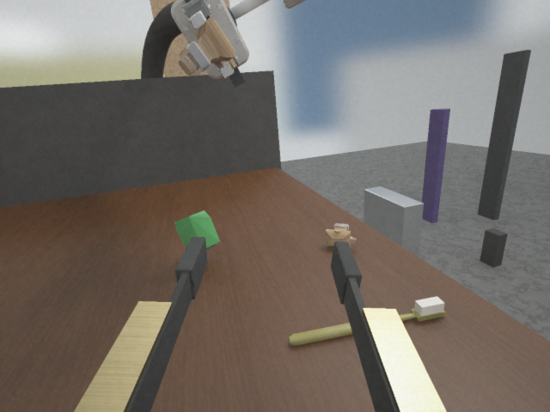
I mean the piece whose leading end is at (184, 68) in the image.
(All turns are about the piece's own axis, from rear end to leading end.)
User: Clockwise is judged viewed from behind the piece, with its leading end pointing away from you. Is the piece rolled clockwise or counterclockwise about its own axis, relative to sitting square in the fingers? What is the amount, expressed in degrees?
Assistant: 9.3 deg clockwise
